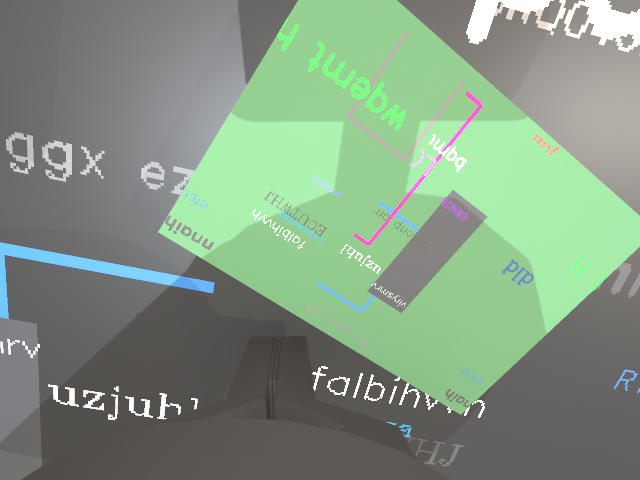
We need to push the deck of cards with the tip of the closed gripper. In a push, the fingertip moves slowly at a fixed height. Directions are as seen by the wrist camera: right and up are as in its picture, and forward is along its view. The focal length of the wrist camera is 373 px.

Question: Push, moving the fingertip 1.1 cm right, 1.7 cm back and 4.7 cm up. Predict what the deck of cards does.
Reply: It slides, and turns clockwise by about 30° (seen from above).
